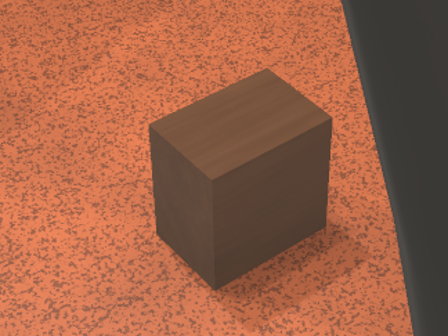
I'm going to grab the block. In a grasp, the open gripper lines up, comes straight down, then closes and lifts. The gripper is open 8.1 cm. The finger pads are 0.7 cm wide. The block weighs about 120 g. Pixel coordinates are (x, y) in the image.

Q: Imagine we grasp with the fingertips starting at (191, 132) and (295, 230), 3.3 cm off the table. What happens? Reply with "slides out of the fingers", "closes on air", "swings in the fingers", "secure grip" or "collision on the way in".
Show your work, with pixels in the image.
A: Way in: clear.
The fingers overlap it by 3.4 cm from their tips.
Width at the pads: 4.5 cm
Once gripped, the pads press on it head-on.
Weight: about 120 g
Center of mass: (241, 177), 0.2 cm horizontally from the middle of where it's gripped
The pads can hold that.
Answer: secure grip
